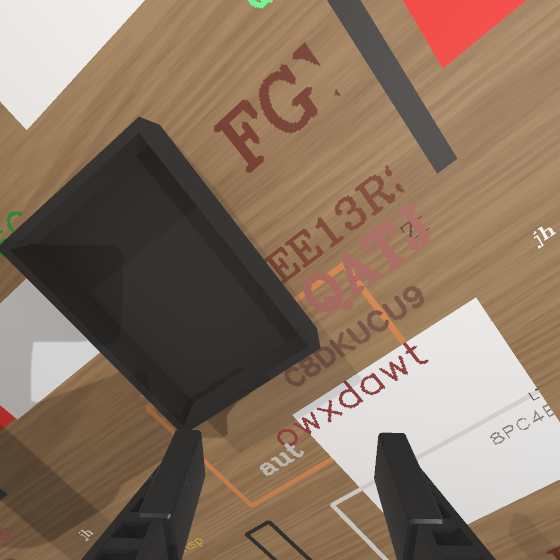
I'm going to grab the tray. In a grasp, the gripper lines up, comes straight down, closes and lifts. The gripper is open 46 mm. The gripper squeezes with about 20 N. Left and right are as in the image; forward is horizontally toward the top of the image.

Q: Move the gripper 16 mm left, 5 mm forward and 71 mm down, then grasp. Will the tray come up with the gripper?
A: No.

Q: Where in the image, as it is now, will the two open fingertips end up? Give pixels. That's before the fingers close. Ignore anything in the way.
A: (207, 323) and (305, 324)

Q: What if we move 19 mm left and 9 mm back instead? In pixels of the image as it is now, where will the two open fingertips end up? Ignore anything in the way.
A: (140, 477) and (305, 480)

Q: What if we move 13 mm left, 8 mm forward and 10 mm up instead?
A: (136, 459) and (333, 462)

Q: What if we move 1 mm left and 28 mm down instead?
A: (220, 388) and (352, 390)

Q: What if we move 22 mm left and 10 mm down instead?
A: (138, 425) and (291, 427)

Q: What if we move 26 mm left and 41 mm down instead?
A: (163, 368) and (281, 369)

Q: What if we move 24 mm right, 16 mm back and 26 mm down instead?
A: (292, 431) and (423, 433)
